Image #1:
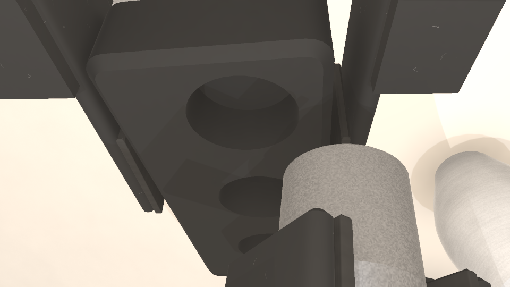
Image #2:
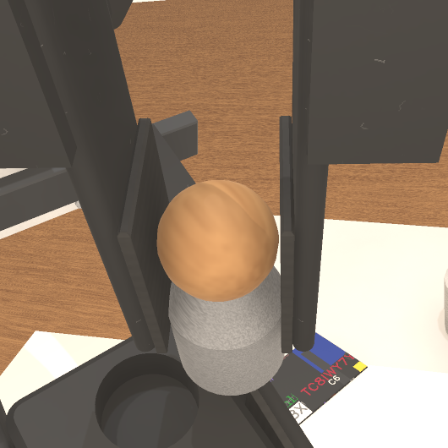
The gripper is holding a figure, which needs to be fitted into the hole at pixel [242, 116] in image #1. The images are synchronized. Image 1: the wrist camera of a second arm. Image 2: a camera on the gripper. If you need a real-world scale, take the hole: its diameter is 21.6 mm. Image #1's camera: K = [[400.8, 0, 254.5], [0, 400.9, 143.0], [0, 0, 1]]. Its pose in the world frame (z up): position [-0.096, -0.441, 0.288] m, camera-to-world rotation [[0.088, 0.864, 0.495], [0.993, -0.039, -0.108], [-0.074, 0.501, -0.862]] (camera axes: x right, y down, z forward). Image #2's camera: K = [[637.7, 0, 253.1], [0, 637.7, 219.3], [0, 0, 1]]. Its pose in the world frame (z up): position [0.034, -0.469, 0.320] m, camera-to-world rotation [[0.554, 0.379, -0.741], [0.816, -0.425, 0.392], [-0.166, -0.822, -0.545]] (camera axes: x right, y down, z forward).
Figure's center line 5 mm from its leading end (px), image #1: [345, 206]
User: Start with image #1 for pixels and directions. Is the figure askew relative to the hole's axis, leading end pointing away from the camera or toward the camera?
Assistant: Away
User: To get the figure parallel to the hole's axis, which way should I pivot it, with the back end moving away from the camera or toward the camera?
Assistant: Away
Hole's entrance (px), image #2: [147, 400]
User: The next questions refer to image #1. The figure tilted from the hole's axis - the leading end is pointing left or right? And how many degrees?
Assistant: Right, 5°
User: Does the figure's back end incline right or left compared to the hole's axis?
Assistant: Left
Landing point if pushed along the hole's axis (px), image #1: [337, 126]
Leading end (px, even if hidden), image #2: [232, 346]
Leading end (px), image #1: [344, 181]
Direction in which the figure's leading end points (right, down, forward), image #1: [0.12, -0.76, 0.64]
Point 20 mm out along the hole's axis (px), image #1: [236, 212]
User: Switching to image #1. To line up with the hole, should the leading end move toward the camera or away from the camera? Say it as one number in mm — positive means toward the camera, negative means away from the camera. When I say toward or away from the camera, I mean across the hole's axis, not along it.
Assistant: 4
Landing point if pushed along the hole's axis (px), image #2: [229, 371]
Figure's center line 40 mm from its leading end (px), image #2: [215, 224]
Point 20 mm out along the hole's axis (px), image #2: [141, 359]
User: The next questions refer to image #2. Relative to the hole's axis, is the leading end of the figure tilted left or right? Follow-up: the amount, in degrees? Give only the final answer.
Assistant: Right, 6°
